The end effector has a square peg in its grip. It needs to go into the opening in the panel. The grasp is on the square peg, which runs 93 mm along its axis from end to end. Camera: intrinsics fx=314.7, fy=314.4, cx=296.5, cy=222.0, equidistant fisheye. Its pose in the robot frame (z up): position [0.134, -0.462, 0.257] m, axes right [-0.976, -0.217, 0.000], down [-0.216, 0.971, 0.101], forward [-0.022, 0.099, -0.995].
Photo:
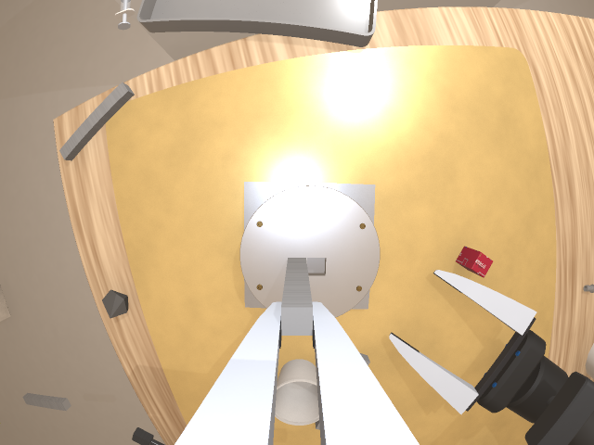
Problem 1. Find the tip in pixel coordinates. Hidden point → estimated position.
[296, 266]

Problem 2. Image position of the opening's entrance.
[316, 266]

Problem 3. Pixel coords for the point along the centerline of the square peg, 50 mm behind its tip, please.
[296, 289]

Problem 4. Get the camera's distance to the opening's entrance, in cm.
22.1 cm

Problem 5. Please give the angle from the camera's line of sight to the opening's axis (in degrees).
14°

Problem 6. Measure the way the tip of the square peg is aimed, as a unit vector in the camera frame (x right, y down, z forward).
[0.00, -0.10, 0.99]

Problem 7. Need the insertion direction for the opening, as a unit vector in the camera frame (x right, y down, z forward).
[0.00, -0.10, 0.99]

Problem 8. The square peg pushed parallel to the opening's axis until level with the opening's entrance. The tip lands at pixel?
[296, 265]

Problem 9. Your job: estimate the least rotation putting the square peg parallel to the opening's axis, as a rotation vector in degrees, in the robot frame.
[0, 0, 0]

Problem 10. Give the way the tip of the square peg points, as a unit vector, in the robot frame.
[0.00, 0.00, -1.00]

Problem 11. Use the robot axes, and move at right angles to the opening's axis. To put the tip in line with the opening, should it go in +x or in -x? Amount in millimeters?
-x, 13.5 mm

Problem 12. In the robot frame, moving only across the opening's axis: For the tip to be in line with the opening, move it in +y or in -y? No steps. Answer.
-y

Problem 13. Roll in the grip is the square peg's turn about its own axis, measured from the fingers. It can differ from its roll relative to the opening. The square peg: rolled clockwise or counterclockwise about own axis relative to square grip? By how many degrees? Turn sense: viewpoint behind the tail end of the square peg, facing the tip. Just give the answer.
0°

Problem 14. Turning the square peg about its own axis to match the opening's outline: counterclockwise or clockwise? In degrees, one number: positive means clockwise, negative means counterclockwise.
+1
